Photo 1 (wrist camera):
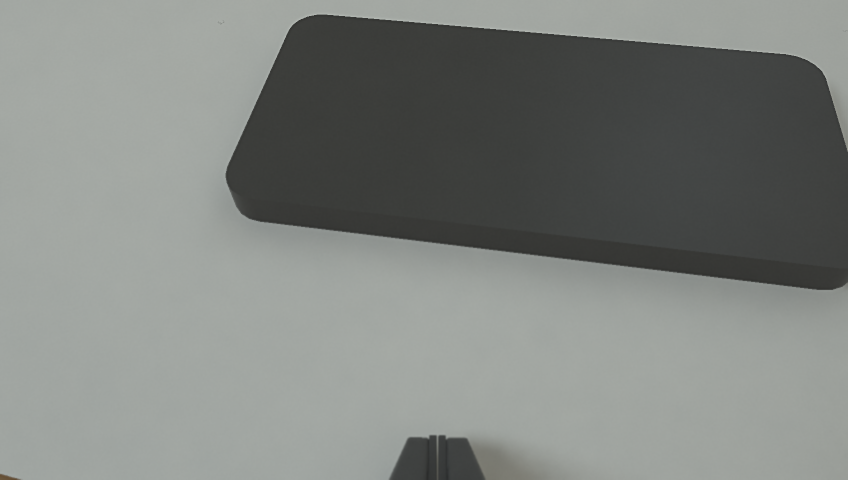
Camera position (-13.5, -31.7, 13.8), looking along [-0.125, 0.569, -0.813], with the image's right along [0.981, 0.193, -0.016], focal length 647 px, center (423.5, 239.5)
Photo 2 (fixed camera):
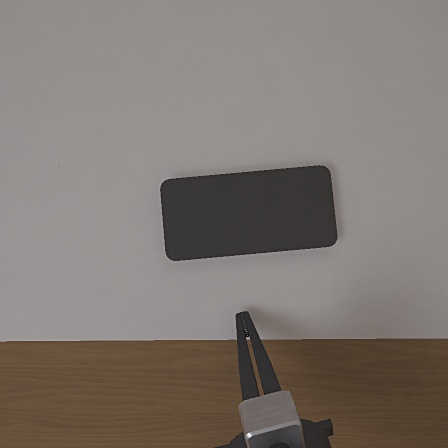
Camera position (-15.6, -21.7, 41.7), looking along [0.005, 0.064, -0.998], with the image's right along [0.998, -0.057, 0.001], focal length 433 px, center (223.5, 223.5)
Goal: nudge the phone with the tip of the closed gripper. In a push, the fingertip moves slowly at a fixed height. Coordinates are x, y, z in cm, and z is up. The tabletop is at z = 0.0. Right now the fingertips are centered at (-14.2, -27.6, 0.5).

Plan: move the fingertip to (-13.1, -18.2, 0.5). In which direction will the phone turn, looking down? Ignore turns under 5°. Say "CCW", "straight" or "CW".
straight

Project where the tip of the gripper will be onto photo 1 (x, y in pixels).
(537, 134)
